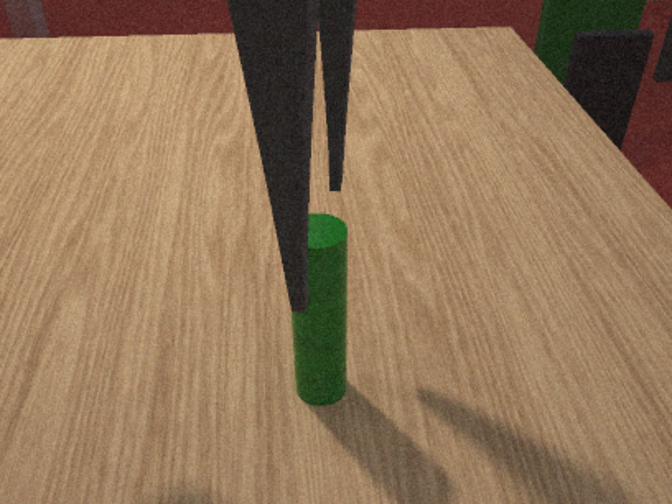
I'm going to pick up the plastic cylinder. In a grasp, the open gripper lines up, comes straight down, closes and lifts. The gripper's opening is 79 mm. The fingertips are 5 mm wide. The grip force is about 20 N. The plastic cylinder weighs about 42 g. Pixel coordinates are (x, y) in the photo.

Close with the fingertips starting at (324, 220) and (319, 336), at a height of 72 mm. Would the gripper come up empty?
No
